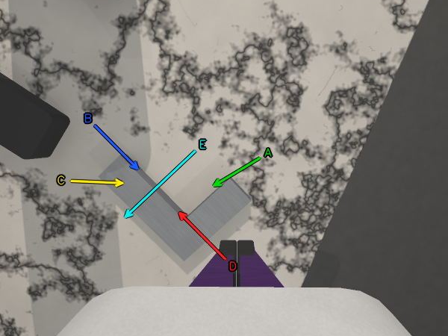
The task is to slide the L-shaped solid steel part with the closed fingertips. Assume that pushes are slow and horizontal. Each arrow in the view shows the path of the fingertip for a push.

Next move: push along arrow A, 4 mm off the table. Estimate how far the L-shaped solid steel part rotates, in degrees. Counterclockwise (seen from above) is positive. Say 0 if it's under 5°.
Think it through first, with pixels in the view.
The push goes from (259, 158) to (214, 185).
In the view, it goes mostly left.
The center of mass is at (176, 207).
The push's line passes through the center of mass.
Pushing left, through the center of mass, slides it with almost no turn.
Answer: 0
